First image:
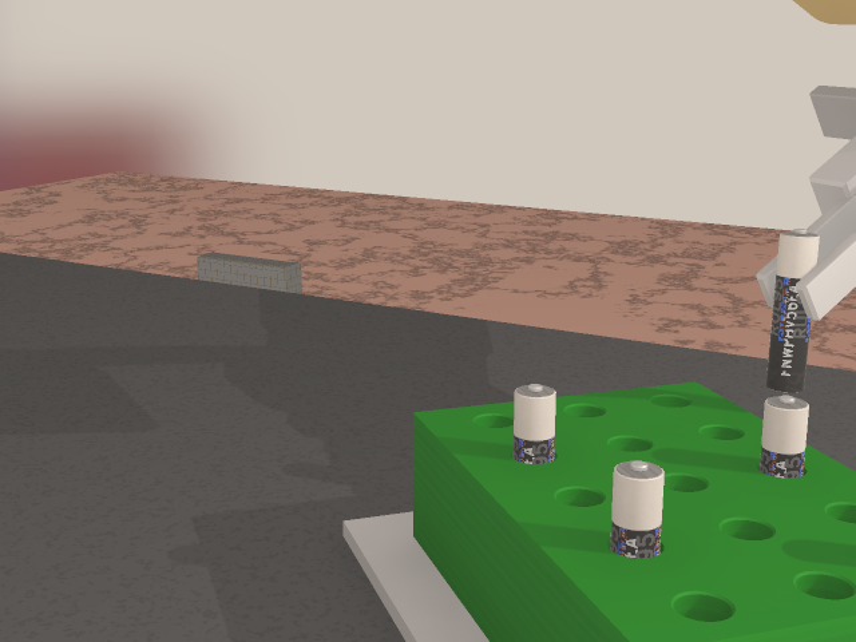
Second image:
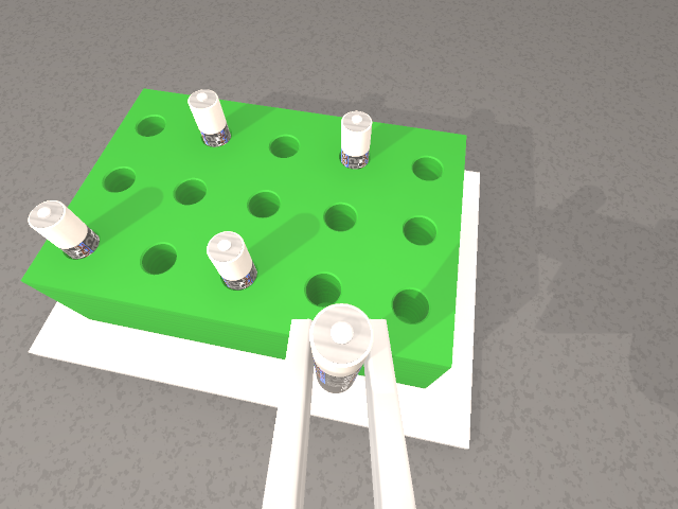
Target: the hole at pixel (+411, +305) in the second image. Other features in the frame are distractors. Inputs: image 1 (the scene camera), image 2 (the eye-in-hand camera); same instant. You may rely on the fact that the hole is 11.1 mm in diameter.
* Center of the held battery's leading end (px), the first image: [784, 388]
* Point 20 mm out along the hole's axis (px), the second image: [423, 278]
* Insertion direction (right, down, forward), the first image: [0.00, 0.97, 0.26]
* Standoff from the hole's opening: 7.0 mm
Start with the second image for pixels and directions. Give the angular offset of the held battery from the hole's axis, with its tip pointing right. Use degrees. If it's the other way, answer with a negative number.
-3
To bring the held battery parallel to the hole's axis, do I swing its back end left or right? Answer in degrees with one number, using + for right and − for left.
-3
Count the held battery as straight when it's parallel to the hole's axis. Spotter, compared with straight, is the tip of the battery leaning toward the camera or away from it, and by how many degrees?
Away from the camera, 2°
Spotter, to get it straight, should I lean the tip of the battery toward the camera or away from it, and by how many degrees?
Toward the camera, 2°
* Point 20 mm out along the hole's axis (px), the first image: [674, 334]
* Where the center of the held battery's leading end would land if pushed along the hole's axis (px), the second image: [336, 377]
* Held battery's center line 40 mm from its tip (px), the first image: [798, 248]
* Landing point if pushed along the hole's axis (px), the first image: [782, 411]
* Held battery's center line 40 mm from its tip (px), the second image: [341, 339]
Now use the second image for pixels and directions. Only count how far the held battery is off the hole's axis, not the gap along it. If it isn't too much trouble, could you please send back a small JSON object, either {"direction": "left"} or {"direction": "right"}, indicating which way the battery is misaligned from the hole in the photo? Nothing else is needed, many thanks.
{"direction": "left"}
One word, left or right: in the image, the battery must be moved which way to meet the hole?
right
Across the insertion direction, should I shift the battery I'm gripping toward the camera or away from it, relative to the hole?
I should shift it away from the camera.
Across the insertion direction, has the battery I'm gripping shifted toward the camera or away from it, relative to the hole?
It has shifted toward the camera.
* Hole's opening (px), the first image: [670, 400]
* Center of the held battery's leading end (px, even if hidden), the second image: [335, 372]
